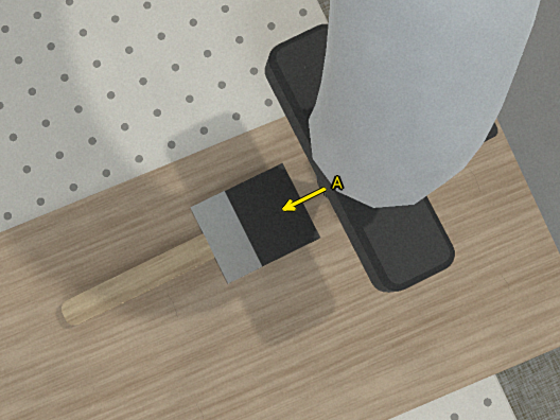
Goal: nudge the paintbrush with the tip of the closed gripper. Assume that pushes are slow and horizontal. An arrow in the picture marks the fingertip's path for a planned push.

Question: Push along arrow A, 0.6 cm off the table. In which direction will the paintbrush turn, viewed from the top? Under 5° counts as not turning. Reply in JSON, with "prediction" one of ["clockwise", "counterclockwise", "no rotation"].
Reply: {"prediction": "no rotation"}
